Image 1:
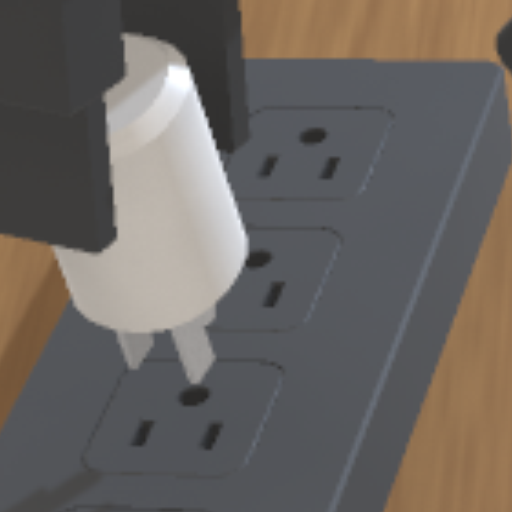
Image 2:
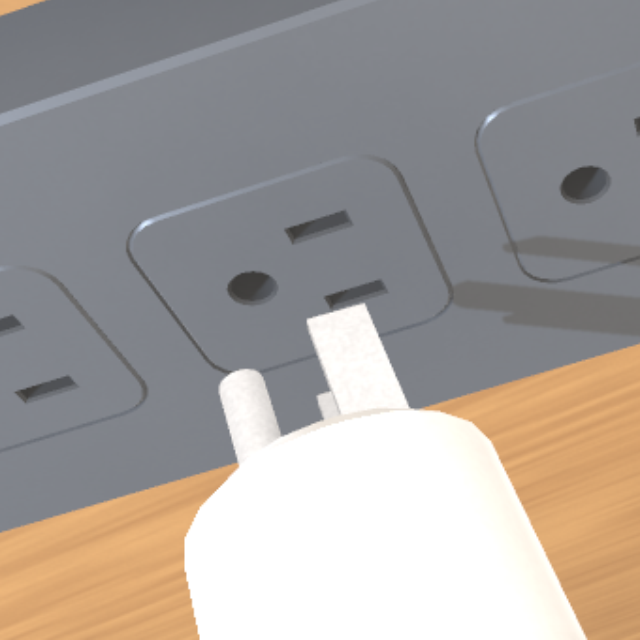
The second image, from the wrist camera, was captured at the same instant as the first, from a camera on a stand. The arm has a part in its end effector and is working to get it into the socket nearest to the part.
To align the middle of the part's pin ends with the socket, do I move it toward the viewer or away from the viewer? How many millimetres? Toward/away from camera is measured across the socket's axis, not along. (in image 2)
3 mm away

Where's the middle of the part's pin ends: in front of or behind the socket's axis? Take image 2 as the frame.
in front

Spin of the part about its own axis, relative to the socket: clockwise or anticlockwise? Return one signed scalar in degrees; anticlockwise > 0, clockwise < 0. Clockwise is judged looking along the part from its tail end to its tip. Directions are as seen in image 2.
-16.4

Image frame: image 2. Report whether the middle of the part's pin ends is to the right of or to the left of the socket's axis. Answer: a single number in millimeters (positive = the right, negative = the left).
-1

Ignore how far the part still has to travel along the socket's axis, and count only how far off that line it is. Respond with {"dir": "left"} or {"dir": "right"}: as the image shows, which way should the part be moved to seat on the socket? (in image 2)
{"dir": "right"}

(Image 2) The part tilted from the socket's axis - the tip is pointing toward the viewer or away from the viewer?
away

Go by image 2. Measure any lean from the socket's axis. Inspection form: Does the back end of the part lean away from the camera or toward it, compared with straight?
The back end leans 1.9° toward the camera.

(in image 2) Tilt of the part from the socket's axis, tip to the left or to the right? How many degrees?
12.7° left
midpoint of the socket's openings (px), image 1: (184, 416)
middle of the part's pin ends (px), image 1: (187, 342)
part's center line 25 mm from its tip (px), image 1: (151, 245)
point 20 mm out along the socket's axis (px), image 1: (168, 323)
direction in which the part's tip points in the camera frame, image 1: [0.16, 0.80, 0.58]
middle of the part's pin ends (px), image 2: (293, 365)
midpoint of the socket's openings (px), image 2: (298, 274)
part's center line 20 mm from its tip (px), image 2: (347, 520)
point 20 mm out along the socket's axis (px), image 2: (305, 410)
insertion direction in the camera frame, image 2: [-0.14, -0.67, 0.73]
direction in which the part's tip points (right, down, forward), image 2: [-0.35, -0.62, 0.70]
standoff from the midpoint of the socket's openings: 16 mm
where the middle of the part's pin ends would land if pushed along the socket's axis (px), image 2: (289, 258)
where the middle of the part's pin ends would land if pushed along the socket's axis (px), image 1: (200, 416)

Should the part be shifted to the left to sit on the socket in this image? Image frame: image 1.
Yes
